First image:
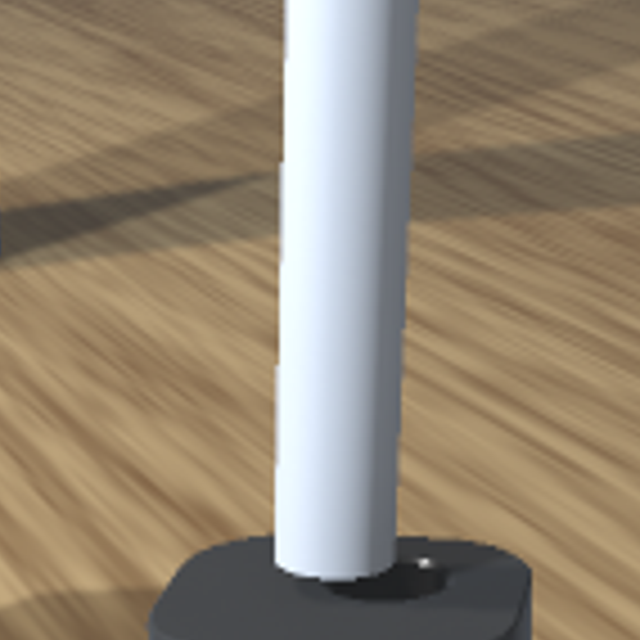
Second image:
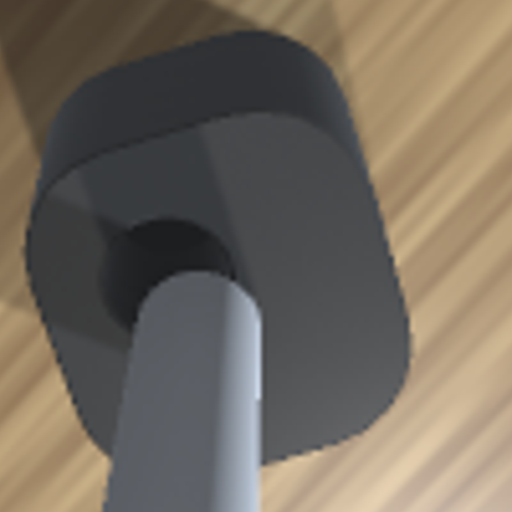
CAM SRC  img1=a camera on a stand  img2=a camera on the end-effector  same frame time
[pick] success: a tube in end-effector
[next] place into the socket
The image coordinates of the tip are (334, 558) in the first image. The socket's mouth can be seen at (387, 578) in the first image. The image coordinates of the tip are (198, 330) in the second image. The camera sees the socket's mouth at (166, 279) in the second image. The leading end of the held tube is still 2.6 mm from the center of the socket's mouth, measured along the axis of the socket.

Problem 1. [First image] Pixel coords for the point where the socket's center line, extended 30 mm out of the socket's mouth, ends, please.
(384, 292)

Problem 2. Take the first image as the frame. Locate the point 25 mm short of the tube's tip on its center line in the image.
(341, 319)

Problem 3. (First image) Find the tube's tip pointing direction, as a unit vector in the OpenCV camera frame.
[0.02, 0.91, 0.41]

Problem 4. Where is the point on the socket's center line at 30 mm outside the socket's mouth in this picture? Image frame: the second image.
(162, 400)

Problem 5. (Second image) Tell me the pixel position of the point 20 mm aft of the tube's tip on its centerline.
(191, 405)

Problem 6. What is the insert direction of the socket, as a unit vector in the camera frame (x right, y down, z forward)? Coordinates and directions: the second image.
[-0.03, -0.34, 0.94]

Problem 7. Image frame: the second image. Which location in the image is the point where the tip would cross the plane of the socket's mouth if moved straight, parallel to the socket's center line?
(198, 321)

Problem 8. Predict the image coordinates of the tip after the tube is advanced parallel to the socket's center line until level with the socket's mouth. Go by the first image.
(334, 582)

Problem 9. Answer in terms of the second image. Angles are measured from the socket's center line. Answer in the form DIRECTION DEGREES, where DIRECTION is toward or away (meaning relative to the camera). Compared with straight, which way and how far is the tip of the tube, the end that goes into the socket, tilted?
away 2

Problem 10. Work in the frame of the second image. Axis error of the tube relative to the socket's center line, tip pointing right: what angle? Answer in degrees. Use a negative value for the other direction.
2

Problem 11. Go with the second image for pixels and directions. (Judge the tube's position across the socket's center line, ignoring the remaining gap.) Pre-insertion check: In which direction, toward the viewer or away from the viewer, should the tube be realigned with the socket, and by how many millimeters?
Toward the viewer, 4.4 mm

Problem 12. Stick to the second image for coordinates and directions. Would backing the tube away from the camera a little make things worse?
Yes

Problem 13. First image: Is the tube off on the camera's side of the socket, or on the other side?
the camera's side

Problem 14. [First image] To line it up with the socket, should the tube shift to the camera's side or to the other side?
the other side
